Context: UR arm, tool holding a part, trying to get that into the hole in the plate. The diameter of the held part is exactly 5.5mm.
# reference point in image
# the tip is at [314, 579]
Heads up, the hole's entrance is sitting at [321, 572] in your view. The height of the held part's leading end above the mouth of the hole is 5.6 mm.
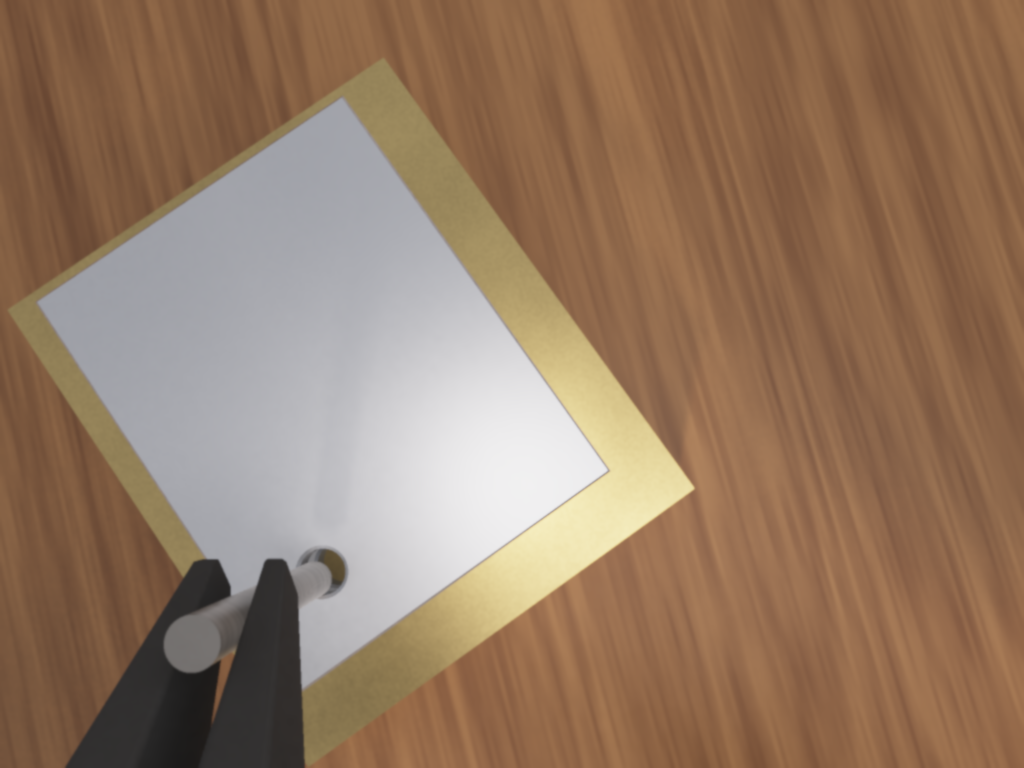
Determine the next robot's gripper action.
It's lined up and straight, so guide it straight in.
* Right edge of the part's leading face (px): [331, 579]
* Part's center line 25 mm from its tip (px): [271, 601]
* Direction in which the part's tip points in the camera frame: [0.00, 0.10, 0.99]
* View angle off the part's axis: 14°
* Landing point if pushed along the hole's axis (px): [321, 575]
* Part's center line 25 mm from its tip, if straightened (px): [271, 601]
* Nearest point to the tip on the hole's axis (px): [314, 576]
